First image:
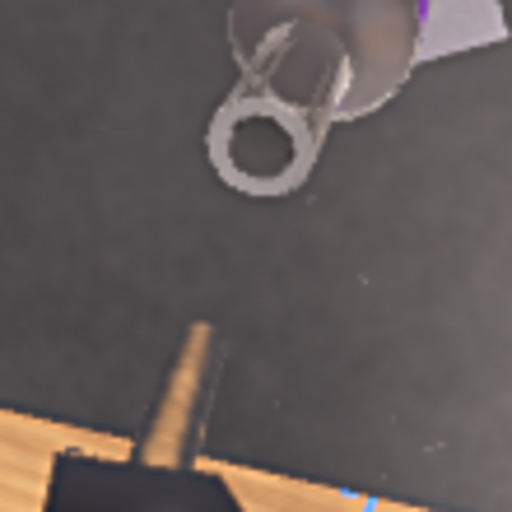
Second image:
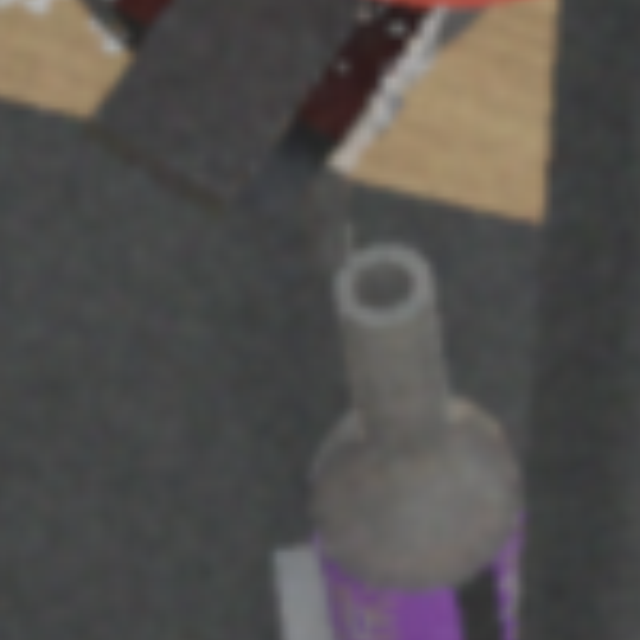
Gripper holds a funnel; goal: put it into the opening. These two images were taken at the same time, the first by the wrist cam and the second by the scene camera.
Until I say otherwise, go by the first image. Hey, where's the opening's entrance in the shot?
(260, 147)
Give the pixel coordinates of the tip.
(200, 345)
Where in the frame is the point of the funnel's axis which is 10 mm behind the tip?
(183, 397)
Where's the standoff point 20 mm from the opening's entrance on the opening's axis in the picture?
(224, 213)
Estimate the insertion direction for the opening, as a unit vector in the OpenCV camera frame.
[0.35, -0.53, 0.77]
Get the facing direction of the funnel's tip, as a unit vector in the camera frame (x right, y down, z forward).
[0.28, -0.59, 0.75]
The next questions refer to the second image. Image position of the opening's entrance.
(383, 285)
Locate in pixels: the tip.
(329, 252)
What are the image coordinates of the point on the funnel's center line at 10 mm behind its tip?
(325, 213)
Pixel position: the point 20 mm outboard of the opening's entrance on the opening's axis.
(370, 200)
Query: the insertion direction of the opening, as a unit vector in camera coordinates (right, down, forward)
[0.04, 0.70, 0.72]
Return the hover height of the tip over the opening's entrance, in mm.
26.5
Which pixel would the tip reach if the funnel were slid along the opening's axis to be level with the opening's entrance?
(347, 365)
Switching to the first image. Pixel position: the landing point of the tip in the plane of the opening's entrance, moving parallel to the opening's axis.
(249, 242)
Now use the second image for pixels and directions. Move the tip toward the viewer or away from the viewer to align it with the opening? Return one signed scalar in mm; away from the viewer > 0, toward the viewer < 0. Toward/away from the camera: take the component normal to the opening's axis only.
12.4
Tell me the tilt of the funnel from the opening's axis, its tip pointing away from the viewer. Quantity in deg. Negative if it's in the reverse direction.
5
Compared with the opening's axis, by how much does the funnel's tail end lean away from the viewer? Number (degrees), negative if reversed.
-5
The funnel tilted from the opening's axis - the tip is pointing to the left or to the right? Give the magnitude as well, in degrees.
2° left
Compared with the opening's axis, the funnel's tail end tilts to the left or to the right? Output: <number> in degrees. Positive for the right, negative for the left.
2
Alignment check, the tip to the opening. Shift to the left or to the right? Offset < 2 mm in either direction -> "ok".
right
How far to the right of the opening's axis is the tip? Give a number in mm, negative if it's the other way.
-6.7
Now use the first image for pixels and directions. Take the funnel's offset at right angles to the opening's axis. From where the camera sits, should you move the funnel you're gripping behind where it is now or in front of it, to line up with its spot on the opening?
In front
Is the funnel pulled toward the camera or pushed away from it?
pushed
